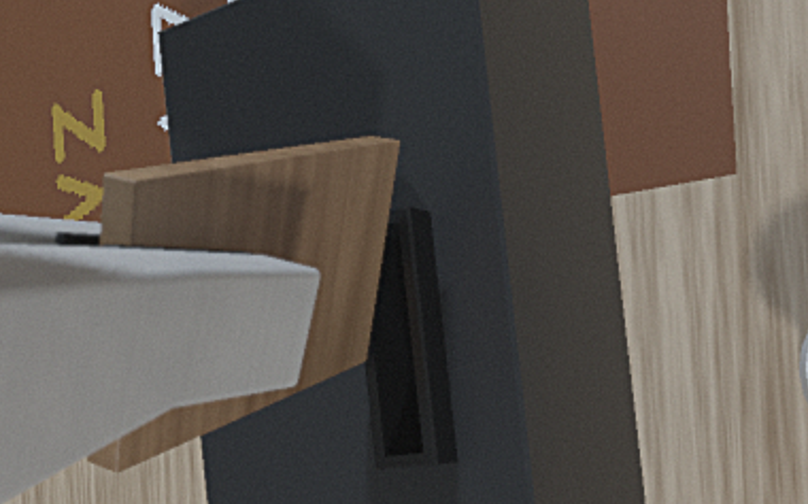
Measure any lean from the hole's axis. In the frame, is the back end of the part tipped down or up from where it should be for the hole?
down
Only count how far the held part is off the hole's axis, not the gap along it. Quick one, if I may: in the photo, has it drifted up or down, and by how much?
Up, 12 mm
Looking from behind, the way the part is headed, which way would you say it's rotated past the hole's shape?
Clockwise.
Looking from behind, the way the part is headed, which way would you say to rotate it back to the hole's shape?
Counterclockwise.
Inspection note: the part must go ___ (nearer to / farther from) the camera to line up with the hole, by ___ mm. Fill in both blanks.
Nearer to, 3 mm
